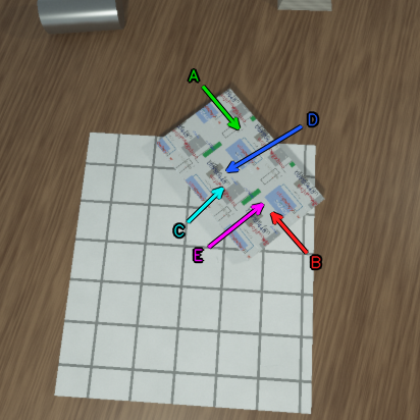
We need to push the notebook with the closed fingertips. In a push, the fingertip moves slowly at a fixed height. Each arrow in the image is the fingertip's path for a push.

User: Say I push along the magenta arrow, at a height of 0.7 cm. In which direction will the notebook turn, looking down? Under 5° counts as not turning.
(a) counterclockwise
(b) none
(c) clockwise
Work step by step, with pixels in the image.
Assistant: The push goes from (209, 246) to (261, 205).
In the image, it goes mostly right.
The center of mass is at (238, 171).
The push's line passes below the center of mass.
Pushing right, below the center of mass, turns it counterclockwise.
Answer: a
